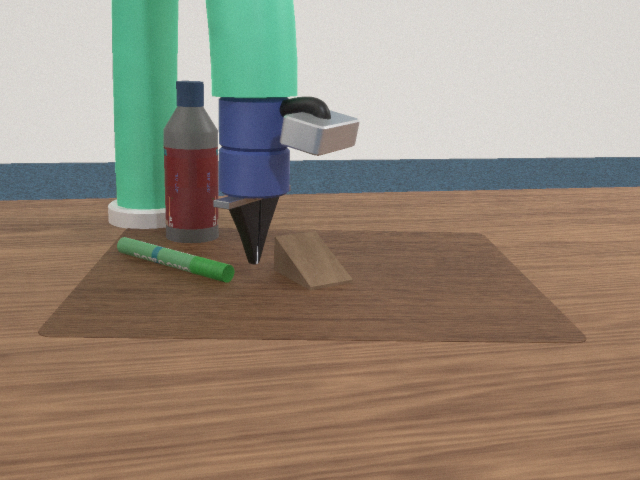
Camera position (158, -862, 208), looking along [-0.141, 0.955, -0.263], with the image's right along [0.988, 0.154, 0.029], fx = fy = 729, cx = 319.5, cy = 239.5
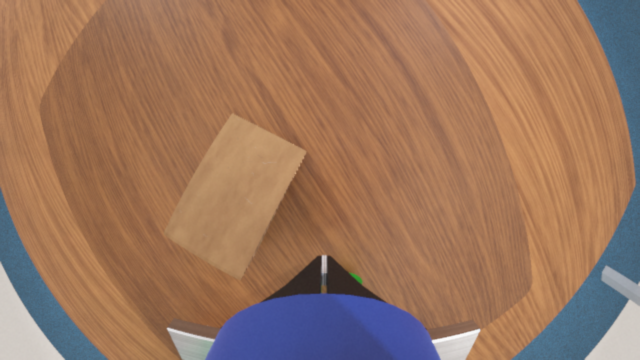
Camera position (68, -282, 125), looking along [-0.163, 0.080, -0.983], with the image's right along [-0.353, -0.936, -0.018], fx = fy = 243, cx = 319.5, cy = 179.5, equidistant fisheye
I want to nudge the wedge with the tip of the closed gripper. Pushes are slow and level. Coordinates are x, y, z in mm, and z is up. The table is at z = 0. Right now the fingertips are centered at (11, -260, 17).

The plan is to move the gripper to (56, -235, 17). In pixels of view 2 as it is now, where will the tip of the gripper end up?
(240, 195)

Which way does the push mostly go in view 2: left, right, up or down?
left

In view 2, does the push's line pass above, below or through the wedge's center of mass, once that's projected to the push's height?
Above it

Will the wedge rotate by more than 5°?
Yes
